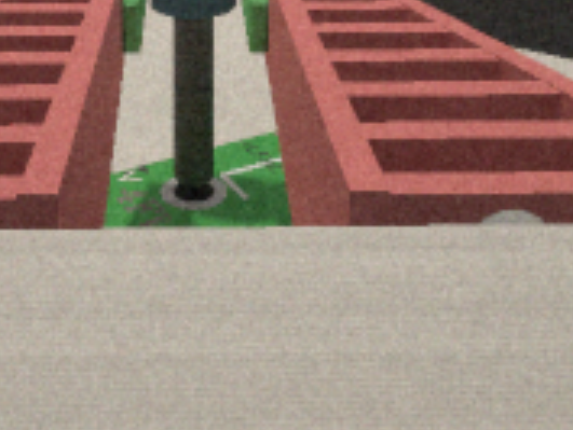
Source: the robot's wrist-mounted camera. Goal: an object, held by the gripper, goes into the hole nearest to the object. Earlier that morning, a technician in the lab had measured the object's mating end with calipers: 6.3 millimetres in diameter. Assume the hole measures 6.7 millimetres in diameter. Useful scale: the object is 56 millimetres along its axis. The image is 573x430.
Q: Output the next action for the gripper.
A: It's lined up and straight, so slide it straight in.
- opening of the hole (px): (193, 191)
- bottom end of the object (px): (193, 180)
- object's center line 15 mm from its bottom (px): (193, 94)
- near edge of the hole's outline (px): (193, 202)
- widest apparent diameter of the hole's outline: 42 px
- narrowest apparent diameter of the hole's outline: 22 px
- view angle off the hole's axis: 59 deg
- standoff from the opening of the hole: 1.9 mm
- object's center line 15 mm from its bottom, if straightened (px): (193, 94)
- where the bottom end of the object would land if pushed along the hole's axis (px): (193, 191)
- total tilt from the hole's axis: 0 deg
